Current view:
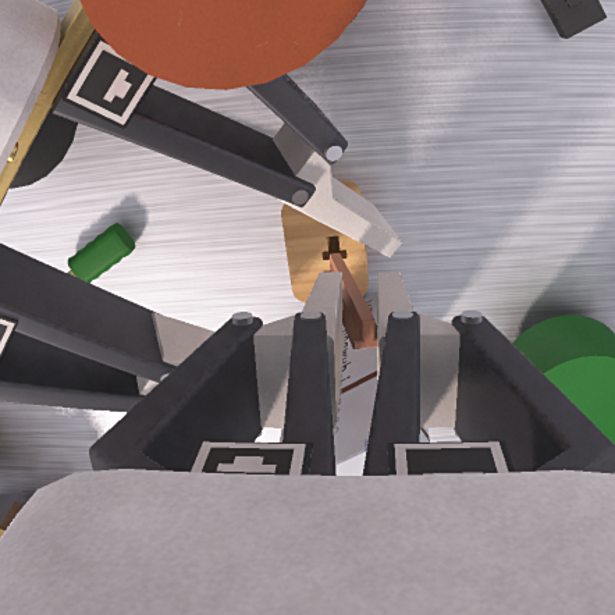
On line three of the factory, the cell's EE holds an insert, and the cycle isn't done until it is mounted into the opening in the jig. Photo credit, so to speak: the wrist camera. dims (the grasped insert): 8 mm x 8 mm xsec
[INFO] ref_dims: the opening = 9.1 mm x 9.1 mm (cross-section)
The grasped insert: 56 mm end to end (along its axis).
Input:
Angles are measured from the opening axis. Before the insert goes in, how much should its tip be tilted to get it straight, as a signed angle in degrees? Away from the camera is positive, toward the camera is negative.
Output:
-5°
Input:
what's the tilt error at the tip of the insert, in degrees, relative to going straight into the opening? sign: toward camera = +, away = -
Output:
-5°
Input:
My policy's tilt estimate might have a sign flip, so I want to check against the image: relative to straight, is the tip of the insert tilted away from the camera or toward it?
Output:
The tip is tilted away from the camera.
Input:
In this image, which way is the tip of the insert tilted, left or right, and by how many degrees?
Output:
Left, 11 degrees
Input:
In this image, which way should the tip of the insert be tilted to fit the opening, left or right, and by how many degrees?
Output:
Right, 11 degrees
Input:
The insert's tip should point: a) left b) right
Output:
b
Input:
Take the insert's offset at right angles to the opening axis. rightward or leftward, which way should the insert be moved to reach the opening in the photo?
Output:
leftward
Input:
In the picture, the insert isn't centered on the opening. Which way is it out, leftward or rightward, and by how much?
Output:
Rightward, 1 mm
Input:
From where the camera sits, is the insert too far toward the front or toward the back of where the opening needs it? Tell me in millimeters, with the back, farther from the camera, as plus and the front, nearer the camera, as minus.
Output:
-4 mm
